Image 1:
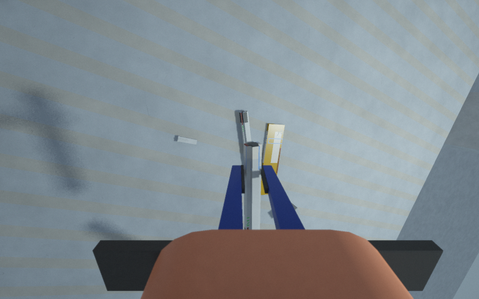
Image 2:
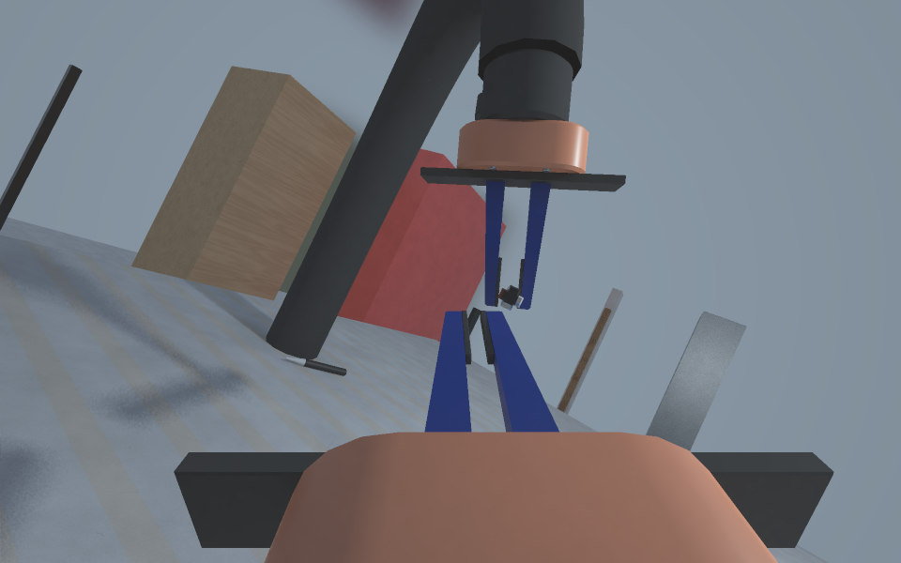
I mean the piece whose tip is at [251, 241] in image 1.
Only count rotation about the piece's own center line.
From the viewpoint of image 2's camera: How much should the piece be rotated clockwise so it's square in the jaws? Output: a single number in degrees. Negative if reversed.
-20
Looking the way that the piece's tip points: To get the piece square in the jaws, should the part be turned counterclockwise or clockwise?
Clockwise
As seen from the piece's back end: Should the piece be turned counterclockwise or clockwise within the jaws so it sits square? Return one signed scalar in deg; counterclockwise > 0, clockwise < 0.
-20
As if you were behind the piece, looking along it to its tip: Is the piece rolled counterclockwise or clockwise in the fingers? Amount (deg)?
Counterclockwise, 20 degrees
